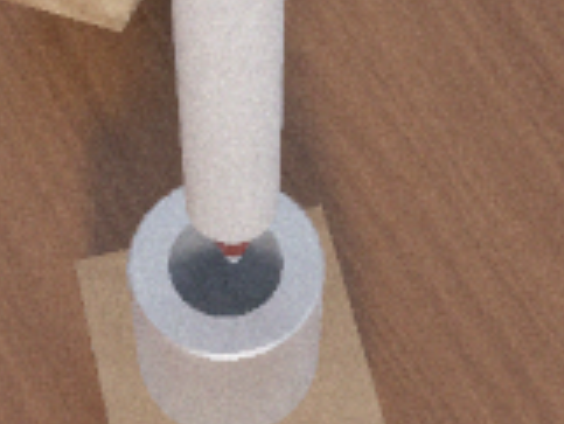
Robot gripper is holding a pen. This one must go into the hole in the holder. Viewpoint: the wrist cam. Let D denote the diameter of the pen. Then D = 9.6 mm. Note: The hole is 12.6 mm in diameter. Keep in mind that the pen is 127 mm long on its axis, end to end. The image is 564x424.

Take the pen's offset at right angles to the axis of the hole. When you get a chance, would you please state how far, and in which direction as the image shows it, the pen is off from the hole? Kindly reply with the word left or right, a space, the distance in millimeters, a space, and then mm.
right 1 mm
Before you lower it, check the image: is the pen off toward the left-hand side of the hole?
No
